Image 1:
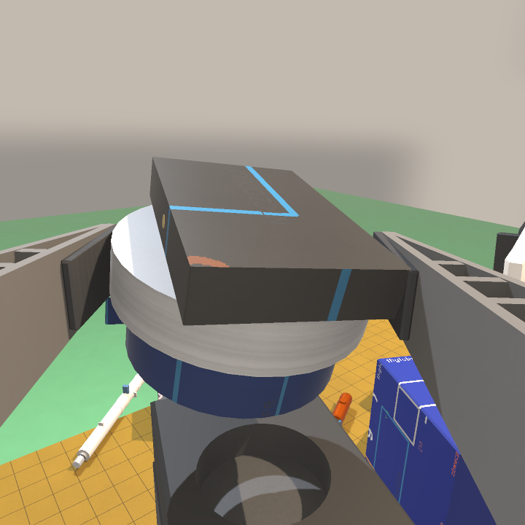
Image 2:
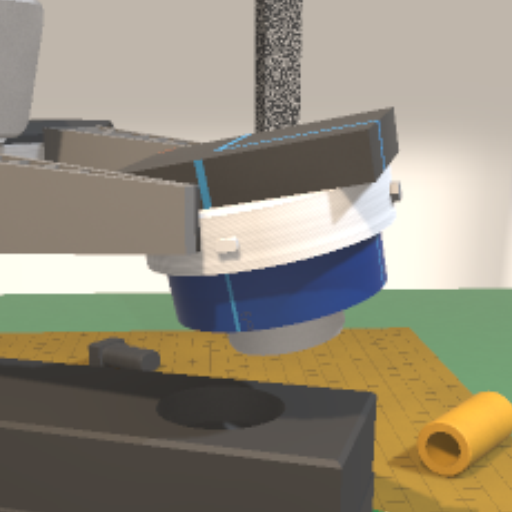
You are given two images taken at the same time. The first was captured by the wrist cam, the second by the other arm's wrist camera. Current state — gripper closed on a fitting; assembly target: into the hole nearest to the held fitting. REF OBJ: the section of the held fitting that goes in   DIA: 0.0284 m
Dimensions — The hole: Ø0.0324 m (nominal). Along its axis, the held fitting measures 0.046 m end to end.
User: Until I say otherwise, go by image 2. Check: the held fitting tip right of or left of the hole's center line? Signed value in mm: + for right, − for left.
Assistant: 16.4

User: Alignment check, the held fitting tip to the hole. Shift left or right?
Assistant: left

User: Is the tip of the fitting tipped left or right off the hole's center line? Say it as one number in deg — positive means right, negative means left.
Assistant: 11

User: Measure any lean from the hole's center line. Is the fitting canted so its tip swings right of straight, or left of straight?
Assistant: Right

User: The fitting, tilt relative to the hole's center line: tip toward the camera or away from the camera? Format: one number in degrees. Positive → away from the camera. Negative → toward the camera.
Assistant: 3

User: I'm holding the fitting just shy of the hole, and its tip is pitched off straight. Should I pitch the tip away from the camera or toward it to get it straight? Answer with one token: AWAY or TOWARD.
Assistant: TOWARD
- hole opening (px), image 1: (263, 468)
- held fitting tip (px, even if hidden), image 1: (226, 371)
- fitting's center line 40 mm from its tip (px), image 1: (253, 228)
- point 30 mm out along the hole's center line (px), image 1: (266, 359)
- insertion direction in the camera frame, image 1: [-0.02, 0.95, 0.32]
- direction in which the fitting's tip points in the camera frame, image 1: [-0.18, 0.88, 0.43]
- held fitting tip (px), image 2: (287, 334)
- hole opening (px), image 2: (220, 406)
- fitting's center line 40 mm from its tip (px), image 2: (256, 167)
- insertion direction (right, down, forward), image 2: [0.01, 0.94, 0.33]
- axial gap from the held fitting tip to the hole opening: 18.3 mm
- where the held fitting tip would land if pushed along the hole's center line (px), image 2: (286, 405)
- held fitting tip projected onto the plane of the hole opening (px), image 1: (226, 430)

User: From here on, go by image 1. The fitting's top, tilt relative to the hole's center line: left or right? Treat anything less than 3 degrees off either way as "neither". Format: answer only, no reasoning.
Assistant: right

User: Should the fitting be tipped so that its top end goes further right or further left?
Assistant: left
